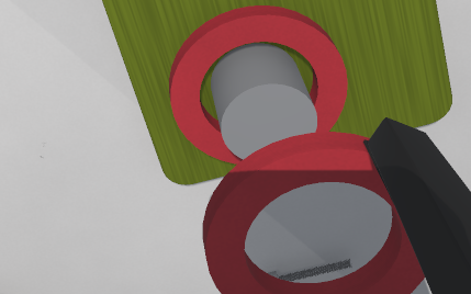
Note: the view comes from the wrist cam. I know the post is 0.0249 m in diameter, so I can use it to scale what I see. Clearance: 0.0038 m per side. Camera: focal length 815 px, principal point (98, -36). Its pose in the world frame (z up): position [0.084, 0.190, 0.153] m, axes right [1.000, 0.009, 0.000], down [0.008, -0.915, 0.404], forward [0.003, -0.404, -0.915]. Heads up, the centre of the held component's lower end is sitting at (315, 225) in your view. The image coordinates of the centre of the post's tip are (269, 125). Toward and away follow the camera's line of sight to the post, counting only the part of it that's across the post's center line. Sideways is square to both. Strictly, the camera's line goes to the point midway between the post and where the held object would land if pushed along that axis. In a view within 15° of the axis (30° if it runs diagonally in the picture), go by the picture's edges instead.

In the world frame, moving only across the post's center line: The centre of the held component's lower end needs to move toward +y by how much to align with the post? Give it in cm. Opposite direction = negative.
-0.13
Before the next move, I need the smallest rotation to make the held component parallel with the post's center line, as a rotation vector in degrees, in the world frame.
[0, 0, 0]
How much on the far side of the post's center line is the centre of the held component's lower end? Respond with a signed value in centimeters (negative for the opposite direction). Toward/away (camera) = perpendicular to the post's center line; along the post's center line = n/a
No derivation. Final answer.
-0.04
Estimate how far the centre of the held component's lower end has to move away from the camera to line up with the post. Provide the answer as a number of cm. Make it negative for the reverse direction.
0.04
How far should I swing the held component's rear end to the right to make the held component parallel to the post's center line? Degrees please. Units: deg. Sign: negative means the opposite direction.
-0.3
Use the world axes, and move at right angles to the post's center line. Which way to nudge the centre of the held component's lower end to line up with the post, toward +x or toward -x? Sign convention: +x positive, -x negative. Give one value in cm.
-0.25
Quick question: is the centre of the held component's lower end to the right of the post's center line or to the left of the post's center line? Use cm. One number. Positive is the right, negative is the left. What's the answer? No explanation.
0.28
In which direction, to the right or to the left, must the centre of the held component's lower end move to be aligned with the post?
left
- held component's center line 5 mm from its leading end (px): (321, 242)
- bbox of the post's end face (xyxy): [221, 84, 317, 164]
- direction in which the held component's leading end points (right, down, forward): [0.00, -0.40, 0.92]
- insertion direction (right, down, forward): [0.00, -0.40, 0.91]
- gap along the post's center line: 3.87 cm
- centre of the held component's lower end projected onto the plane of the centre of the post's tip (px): (279, 120)
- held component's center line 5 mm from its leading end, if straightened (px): (321, 242)
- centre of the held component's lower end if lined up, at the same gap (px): (303, 230)
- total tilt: 0.4°
